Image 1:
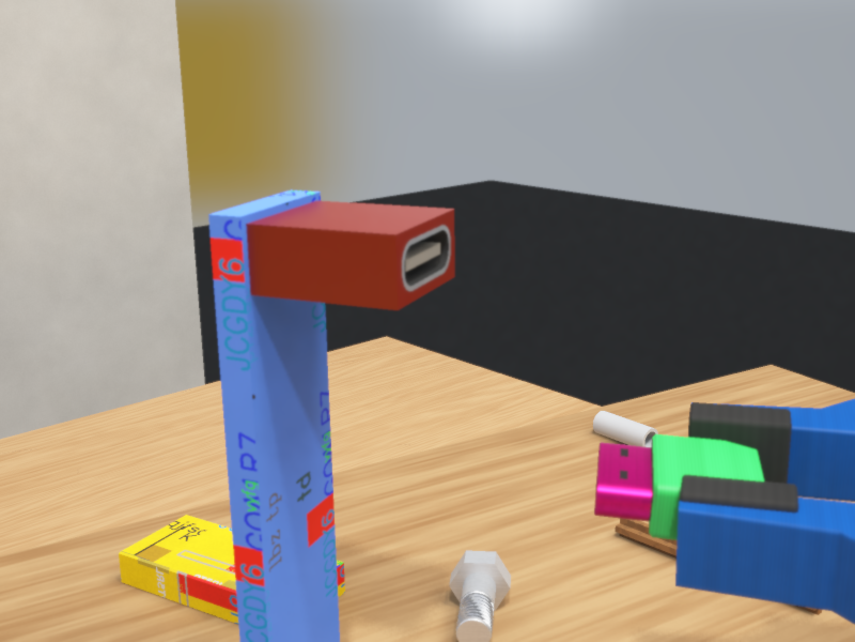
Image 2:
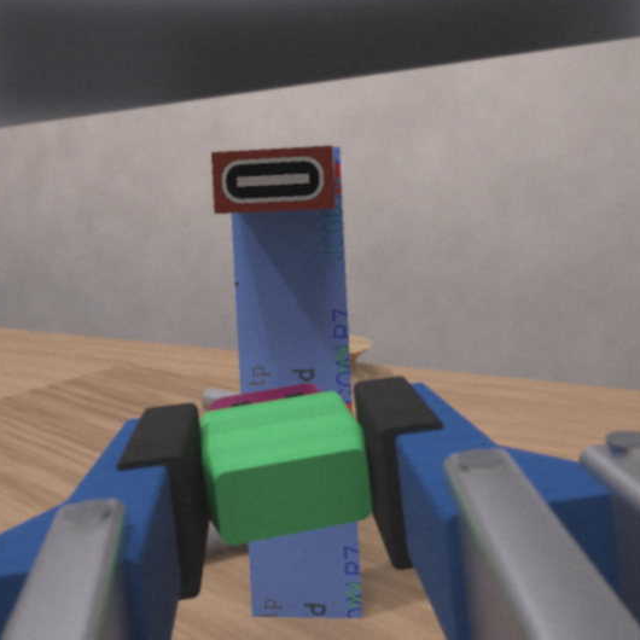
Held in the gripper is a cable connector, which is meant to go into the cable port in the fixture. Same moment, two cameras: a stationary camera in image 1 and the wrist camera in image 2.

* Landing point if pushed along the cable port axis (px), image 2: (284, 358)
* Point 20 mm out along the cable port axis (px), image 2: (261, 178)
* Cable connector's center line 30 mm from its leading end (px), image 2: (294, 495)

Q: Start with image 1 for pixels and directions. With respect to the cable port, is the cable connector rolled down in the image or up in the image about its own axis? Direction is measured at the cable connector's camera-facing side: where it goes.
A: Down
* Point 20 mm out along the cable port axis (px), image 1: (524, 265)
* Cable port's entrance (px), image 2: (272, 180)

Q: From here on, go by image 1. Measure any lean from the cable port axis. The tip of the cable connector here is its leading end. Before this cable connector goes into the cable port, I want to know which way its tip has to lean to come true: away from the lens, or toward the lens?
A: Away from the lens

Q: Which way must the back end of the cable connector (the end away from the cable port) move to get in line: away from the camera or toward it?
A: Toward it

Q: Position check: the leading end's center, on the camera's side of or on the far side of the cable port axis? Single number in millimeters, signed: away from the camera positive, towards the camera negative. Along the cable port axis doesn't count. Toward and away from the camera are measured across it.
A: 14.4

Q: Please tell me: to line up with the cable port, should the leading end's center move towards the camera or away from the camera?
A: Towards
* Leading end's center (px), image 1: (596, 477)
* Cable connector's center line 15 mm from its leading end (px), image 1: (675, 486)
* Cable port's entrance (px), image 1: (427, 257)
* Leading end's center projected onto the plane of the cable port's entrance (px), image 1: (431, 451)
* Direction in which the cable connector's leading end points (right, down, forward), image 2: [-0.14, -0.07, 0.99]
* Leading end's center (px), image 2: (266, 409)

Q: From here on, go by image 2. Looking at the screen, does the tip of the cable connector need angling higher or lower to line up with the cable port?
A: Lower

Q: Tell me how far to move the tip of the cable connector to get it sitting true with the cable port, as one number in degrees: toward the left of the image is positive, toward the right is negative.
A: -13.8°

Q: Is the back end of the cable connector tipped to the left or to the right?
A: right
